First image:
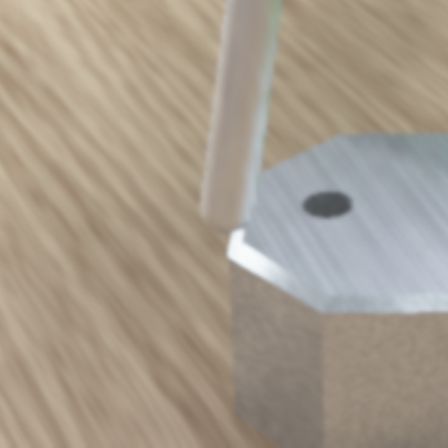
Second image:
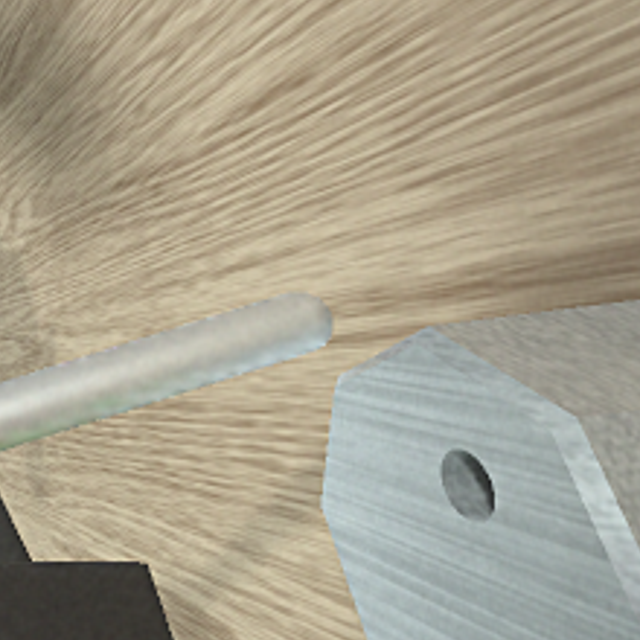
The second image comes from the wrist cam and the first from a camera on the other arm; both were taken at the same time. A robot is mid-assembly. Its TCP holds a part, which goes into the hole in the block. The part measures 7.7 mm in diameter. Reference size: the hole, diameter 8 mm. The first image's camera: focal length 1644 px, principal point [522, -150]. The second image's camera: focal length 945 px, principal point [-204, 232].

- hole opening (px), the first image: [328, 204]
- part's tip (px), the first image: [224, 230]
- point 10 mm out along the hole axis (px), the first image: [327, 147]
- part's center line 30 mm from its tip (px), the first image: [250, 34]
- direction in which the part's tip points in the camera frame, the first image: [-0.16, 0.96, 0.22]
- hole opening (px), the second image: [466, 485]
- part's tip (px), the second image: [325, 313]
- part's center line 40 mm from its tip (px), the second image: [23, 409]
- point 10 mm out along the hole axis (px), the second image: [379, 496]
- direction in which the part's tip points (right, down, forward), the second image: [0.96, -0.28, 0.09]
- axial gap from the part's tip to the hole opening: 6.7 mm
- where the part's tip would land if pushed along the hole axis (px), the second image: [378, 307]
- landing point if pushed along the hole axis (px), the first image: [226, 270]
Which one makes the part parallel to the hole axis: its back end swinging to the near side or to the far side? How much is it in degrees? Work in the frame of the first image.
near side, 5°
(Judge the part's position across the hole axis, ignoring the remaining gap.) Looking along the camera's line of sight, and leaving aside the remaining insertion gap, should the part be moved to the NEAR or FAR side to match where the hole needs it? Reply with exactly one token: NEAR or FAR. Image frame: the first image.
FAR
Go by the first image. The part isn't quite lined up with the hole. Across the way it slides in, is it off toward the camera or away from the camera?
toward
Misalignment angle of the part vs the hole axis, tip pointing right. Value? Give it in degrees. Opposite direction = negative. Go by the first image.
-8
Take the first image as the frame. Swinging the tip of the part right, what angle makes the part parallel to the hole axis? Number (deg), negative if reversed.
8
